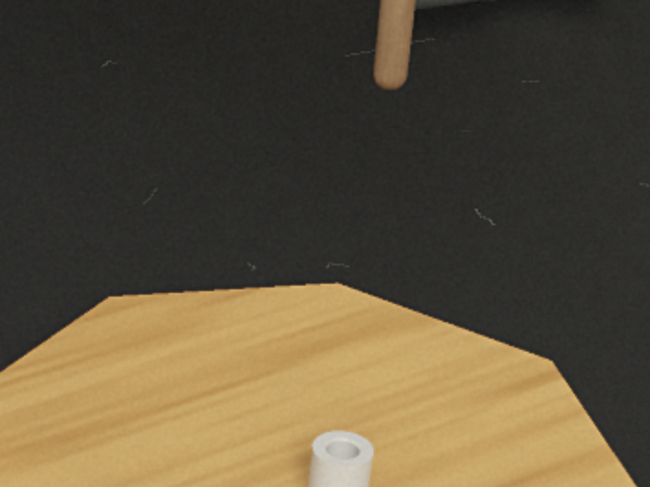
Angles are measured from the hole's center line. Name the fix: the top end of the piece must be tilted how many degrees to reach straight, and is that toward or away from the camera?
7 degrees toward the camera
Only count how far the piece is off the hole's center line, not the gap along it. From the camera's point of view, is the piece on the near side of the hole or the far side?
The near side.
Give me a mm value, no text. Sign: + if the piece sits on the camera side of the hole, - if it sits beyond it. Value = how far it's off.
0.8
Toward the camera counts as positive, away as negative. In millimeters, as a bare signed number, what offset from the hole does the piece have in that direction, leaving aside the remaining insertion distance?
0.8
